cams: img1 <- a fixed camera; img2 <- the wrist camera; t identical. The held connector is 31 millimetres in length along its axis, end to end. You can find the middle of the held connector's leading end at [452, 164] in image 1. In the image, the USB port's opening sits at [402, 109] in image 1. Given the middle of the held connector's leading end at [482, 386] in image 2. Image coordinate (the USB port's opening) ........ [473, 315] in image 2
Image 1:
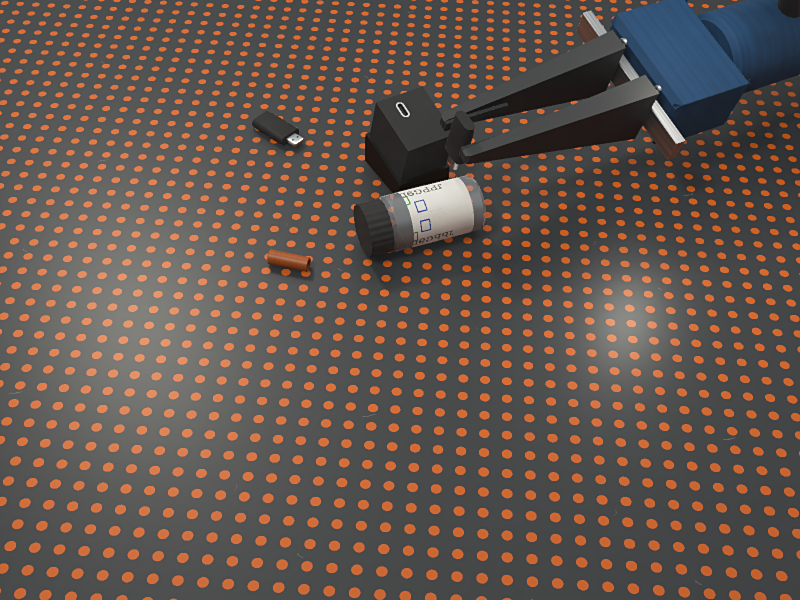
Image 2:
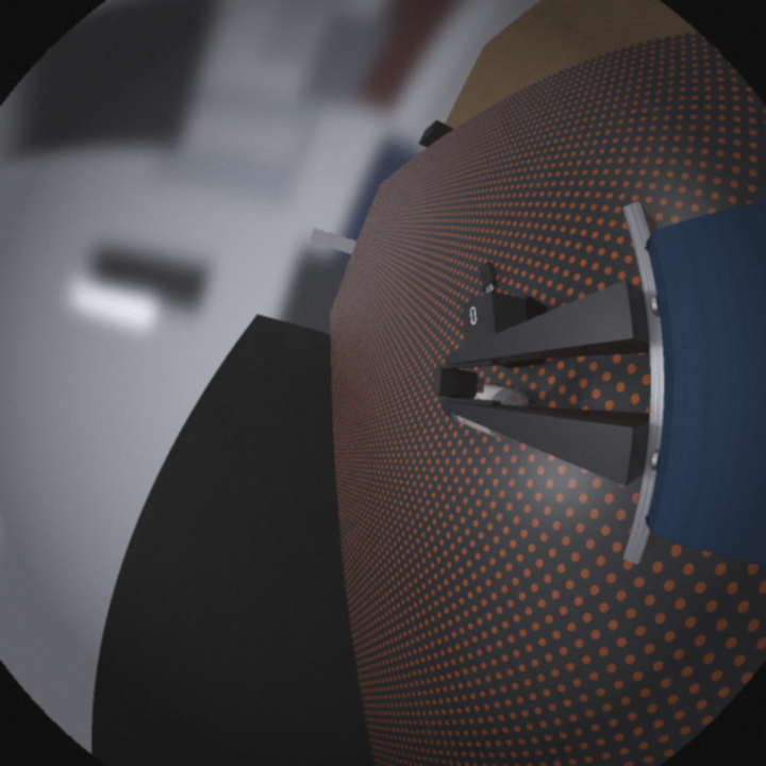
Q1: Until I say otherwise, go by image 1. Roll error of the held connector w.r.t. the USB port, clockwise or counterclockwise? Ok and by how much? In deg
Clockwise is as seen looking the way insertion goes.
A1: 3° clockwise
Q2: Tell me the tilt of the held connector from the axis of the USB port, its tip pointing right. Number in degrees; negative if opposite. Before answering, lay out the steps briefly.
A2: Tip at [452, 164]
30 mm back along its center line: [464, 122]
If it were straight, that would be at [463, 127]
The difference has a component of 0.0 px left
At about 2.04 px/mm, that's 0.0 / 2.04 = 0.0 mm
Its tail end leans asin(0.0 / 30) = 0° that way
Answer: 0
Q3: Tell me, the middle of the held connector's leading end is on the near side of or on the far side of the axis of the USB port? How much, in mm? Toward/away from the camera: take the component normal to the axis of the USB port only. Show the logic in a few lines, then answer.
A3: Image 1: tip at [452, 164], USB port at [402, 109]
Image 2: tip at [482, 386], USB port at [473, 315]
Let g be the gap along the axis, d the offset away from image 1's camera, and s the offset to the right in image 1
s ≈ 32.1 mm
In image 1 it looks -21.3 mm out along the axis: 0.65 g + 0.76 d - 0.03 s = -21.3
In image 2 it looks -11.0 mm out along the axis: 0.8 g - 0.23 d - 0.55 s = -11.0
Solving: g = 0.5 mm, d = -27.2 mm
Answer: 27.2 mm to the near side
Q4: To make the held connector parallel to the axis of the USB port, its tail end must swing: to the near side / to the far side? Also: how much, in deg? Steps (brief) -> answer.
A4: If it were straight, the held connector would be seen about 38° from end-on
It's seen about 45° from end-on
Its tail end leans 45 - 38 = 7° to the far side, so its tip points to the near side
Answer: 7° to the near side
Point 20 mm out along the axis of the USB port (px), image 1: [408, 84]
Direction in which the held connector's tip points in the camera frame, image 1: [-0.17, 0.59, 0.79]
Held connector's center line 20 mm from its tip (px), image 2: [454, 383]
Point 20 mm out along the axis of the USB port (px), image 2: [444, 311]
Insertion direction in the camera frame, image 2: [0.94, 0.00, 0.34]
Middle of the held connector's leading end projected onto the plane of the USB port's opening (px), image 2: [483, 386]
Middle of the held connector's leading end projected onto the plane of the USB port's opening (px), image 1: [451, 165]
